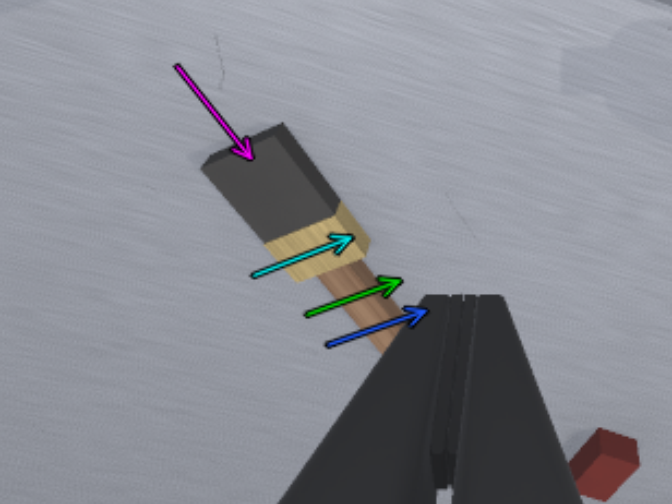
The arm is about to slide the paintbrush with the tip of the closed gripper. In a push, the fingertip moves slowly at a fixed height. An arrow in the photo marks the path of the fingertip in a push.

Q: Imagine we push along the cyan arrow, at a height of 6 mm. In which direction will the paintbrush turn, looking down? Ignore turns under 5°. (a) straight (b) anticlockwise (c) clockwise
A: c

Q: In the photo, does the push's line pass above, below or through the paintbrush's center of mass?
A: Above it

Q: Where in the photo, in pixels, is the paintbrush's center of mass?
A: (341, 269)

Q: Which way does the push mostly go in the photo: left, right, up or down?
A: right

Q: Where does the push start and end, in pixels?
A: From (253, 275) to (350, 238)
